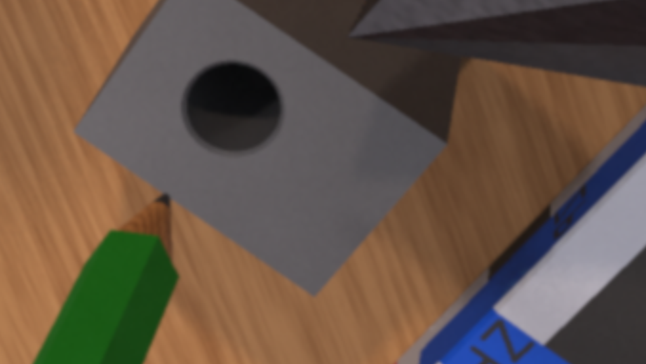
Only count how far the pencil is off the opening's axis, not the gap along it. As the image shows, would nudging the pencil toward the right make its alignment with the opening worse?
No
